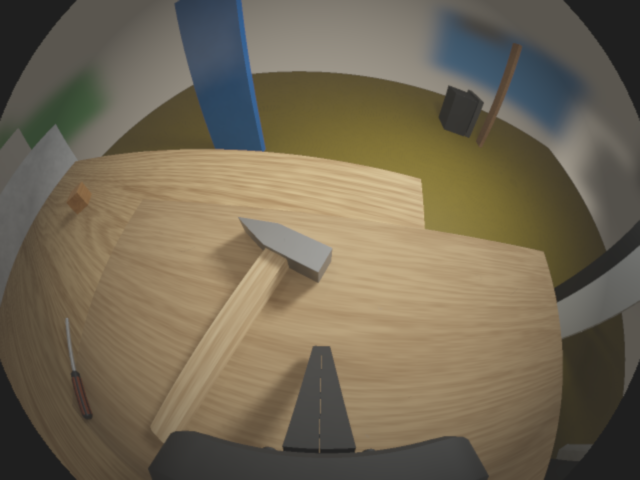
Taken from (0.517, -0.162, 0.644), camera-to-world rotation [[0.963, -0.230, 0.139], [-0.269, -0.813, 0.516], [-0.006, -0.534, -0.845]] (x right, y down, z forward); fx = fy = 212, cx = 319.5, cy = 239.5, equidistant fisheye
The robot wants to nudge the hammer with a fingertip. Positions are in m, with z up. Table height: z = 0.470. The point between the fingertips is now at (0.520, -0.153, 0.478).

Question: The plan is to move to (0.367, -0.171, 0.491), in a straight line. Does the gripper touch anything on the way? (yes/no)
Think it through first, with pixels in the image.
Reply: Path of the gripper's tip: (321, 347) to (149, 389)
Height above the table: 0.008 m to 0.021 m
After 0.085 m, a finger hits the hammer at (208, 376).
Answer: yes

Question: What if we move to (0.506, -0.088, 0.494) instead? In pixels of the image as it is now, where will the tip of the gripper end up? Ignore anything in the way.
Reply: (282, 268)

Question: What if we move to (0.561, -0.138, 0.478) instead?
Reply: (366, 314)

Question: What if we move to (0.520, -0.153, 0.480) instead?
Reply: (321, 347)

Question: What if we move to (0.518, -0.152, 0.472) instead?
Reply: (319, 347)

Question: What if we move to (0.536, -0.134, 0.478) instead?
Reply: (334, 319)
